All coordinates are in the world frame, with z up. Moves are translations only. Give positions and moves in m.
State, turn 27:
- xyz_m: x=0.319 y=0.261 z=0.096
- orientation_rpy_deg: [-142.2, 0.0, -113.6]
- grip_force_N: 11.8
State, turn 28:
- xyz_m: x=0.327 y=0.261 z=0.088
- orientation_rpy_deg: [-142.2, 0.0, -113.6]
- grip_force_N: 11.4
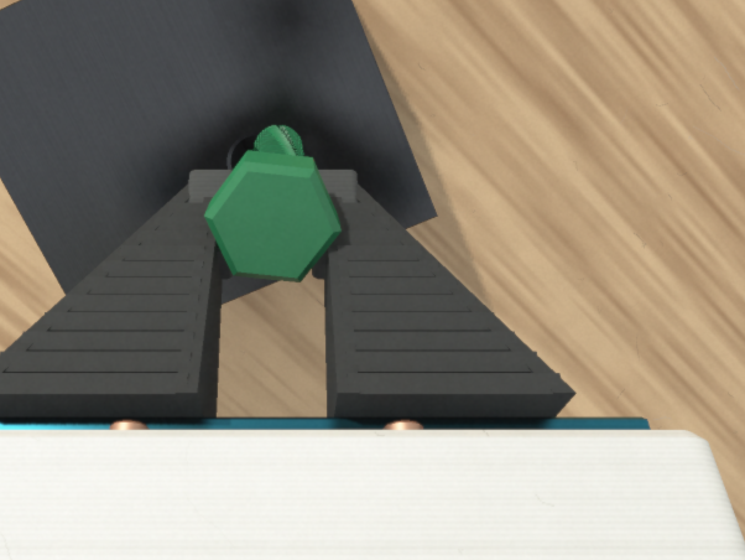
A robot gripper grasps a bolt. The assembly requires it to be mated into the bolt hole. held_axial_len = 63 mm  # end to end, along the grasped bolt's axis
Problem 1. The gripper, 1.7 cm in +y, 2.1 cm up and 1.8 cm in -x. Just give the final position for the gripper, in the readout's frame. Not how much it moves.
x=0.309 y=0.278 z=0.109
